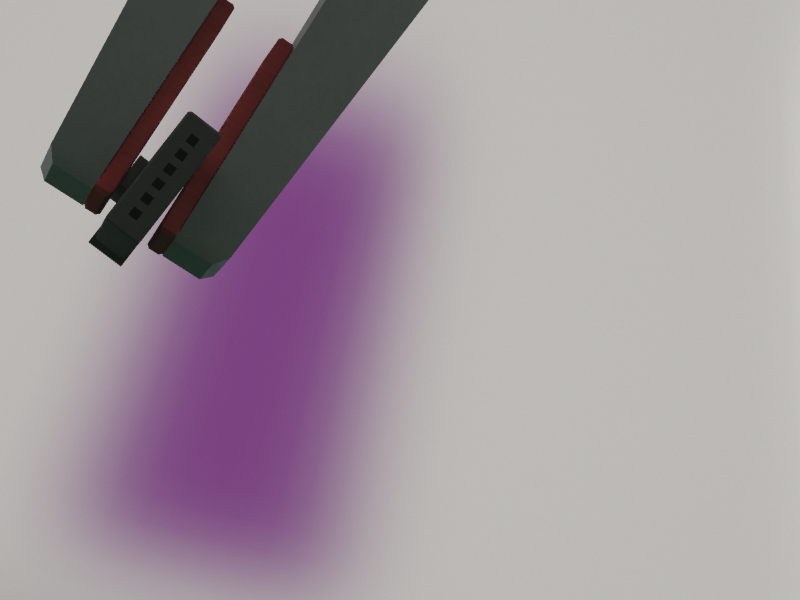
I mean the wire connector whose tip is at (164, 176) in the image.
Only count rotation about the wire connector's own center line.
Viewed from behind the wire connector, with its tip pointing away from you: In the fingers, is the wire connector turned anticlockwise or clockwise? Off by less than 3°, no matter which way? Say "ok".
Anticlockwise

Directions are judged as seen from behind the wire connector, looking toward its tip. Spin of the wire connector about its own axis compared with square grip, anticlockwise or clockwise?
Anticlockwise

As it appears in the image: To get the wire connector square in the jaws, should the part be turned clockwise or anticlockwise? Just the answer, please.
Anticlockwise

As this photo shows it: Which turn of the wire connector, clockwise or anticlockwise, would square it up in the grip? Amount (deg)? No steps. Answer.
Anticlockwise, 5°
